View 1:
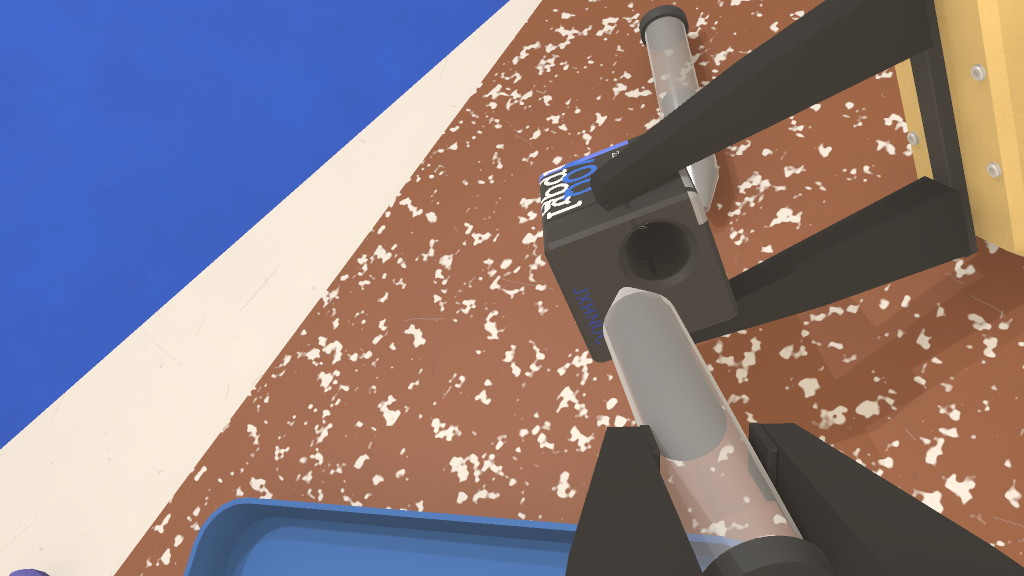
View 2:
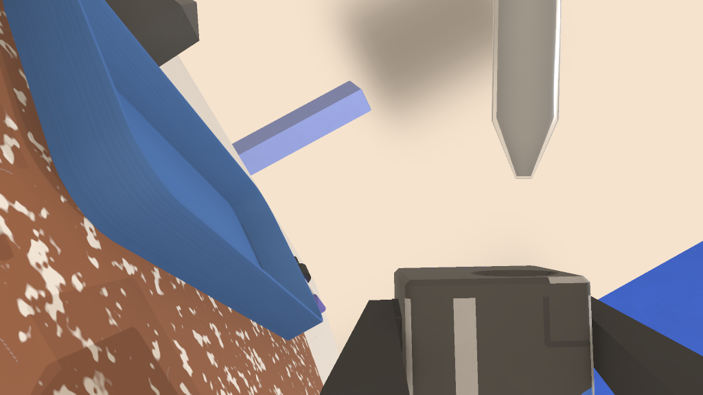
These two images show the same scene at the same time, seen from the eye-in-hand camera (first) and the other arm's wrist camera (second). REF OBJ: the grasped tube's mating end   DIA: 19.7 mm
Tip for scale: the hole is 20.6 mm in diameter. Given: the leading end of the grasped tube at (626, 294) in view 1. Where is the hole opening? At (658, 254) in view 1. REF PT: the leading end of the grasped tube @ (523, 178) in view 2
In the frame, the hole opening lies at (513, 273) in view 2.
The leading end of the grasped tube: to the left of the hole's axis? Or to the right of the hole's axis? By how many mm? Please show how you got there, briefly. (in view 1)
Tip at (626, 294), hole at (658, 254)
Gap along the axis ≈ 27.7 mm
Pushed straight in, it lands at (615, 248)
Its miss has a component of 39.7 px left
Scale that way ≈ 3.31 px/mm
Offset = 39.7 / 3.31 = 12.0 mm
Answer: 12.0 mm left

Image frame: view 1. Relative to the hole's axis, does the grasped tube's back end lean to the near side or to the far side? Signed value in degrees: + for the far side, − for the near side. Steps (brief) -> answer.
If it were straight, the grasped tube would be seen about 31° from end-on
It's seen about 30° from end-on
Its back end leans 31 - 30 = 1° to the near side, so its tip points to the far side
Answer: -1

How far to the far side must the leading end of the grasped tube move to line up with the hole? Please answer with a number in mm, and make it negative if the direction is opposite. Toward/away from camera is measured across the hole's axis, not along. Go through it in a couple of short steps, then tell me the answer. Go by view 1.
View 1: tip at (626, 294), hole at (658, 254)
View 2: tip at (523, 178), hole at (513, 273)
Let g be the gap along the axis, d the offset away from view 1's camera, and s the offset to the right in view 1
s ≈ -12.0 mm
In view 1 it looks 8.0 mm out along the axis: 0.49 g + 0.87 d + 0.04 s = 8.0
In view 2 it looks 28.5 mm out along the axis: 1.0 g - 0.01 d - 0.07 s = 28.5
Solving: g = 27.6 mm, d = -5.8 mm
Answer: 5.8

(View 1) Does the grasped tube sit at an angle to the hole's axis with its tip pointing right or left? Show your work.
Tip at (626, 294)
50 mm back along its center line: (672, 393)
If it were straight, that would be at (651, 405)
The difference has a component of 22.9 px right
At about 4.44 px/mm, that's 22.9 / 4.44 = 5.2 mm
Its back end leans asin(5.2 / 50) = 6° that way, so its tip points left
Answer: Left

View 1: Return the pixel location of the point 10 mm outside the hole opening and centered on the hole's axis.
(663, 270)

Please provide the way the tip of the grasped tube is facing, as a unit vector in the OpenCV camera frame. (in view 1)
[-0.09, -0.44, 0.89]

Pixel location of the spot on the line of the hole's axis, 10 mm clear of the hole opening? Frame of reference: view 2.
(512, 237)

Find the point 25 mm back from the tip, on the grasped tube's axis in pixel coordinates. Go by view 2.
(525, 96)

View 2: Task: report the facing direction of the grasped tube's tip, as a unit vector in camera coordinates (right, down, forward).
[0.00, 1.00, 0.05]

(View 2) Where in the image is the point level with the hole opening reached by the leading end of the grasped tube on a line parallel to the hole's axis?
(526, 269)
